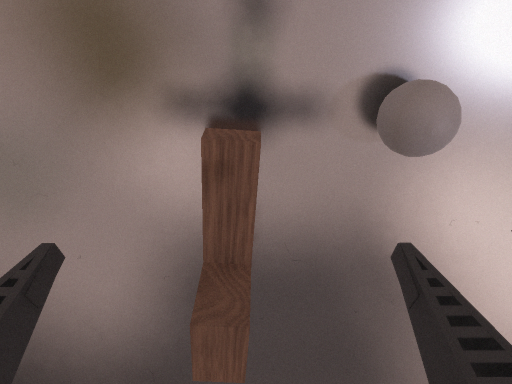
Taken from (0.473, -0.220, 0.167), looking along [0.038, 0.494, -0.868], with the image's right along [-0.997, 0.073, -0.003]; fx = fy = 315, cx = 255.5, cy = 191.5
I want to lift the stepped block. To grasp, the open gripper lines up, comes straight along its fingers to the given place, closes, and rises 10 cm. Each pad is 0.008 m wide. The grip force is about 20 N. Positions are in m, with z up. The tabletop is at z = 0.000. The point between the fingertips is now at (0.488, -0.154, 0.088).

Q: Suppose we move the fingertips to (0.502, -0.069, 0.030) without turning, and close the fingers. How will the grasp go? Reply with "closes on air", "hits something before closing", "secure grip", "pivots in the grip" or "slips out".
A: secure grip
